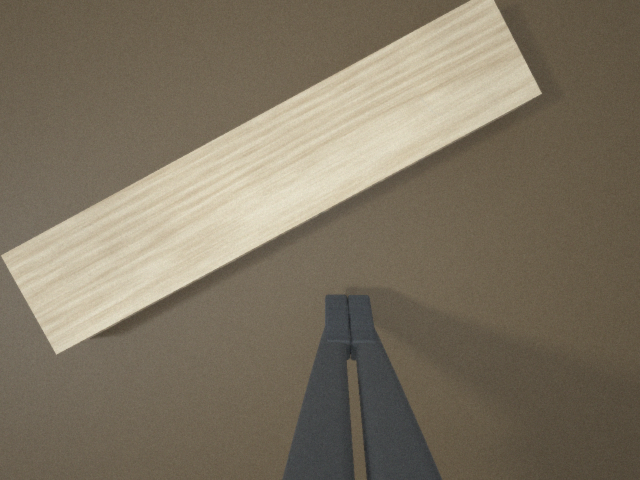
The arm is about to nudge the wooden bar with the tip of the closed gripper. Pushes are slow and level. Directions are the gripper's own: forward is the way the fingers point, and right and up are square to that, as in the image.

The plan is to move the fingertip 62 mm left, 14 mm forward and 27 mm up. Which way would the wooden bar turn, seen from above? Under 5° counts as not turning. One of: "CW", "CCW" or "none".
CW

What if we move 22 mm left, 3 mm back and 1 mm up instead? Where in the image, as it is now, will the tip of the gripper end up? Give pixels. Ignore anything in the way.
[286, 303]

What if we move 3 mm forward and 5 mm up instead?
[347, 287]

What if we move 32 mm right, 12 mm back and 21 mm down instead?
[433, 371]
